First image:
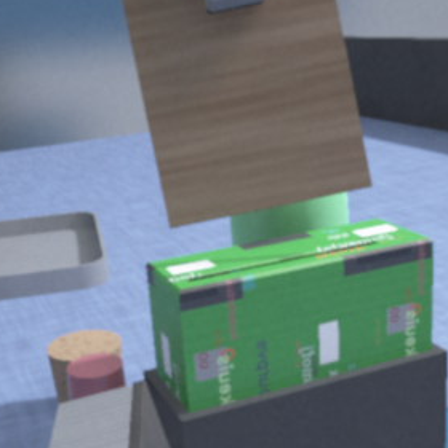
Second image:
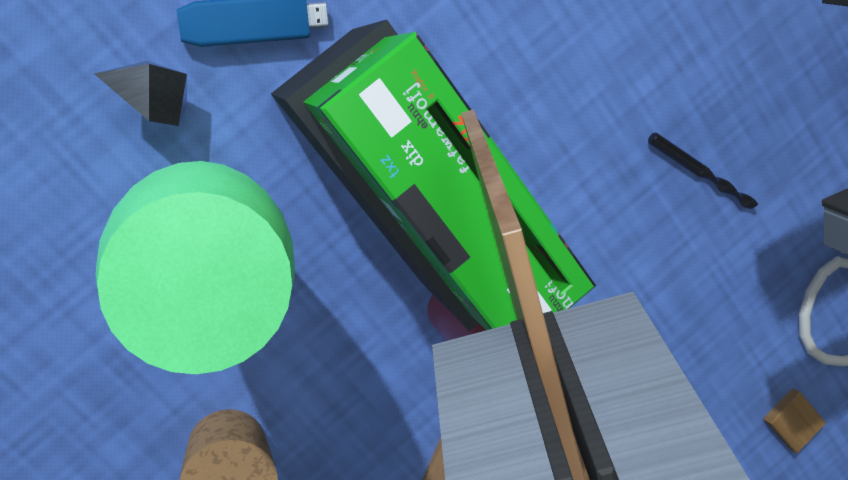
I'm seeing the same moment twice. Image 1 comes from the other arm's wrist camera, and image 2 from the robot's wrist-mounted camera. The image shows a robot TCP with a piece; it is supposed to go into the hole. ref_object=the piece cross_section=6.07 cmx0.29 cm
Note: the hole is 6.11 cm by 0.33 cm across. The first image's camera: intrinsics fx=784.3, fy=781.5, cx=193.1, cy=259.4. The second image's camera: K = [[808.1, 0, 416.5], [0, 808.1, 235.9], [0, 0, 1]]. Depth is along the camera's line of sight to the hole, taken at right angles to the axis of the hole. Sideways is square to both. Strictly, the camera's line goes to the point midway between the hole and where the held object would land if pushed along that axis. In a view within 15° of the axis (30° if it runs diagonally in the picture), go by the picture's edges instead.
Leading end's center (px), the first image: (270, 208)
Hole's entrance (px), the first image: (285, 259)
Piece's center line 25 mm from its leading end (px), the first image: (253, 124)
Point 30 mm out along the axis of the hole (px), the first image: (280, 158)
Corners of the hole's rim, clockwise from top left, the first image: (185, 277), (371, 240), (377, 242), (190, 280)
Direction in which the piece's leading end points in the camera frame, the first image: [0.20, 0.98, 0.06]
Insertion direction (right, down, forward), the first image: [0.08, 0.95, 0.31]
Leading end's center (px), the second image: (499, 231)
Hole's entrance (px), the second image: (502, 201)
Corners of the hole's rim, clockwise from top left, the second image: (427, 109), (437, 101), (570, 285), (561, 293)
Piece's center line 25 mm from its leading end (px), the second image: (514, 277)
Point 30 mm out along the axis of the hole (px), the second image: (549, 222)
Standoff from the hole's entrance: 1.41 cm
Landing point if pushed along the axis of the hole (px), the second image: (480, 220)
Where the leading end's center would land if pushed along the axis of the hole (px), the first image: (272, 253)
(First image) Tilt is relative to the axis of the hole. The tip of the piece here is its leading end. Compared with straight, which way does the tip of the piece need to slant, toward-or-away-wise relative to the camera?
Away from the camera
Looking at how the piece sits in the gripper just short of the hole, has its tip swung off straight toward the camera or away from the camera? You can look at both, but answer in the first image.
Its tip has swung 14° toward the camera.
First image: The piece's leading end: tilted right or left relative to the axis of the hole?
Right
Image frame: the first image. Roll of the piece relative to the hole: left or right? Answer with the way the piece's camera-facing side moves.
Left
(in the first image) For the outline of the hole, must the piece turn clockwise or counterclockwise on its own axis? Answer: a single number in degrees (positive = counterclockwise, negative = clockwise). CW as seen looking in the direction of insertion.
20
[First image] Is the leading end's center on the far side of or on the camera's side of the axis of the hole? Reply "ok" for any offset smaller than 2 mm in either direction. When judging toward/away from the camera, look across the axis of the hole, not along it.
Far side
